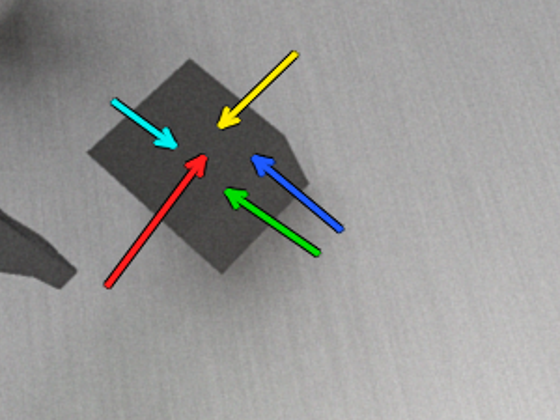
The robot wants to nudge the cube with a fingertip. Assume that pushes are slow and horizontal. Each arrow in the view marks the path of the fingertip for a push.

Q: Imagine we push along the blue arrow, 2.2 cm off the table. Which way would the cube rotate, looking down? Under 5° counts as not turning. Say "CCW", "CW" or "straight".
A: CCW
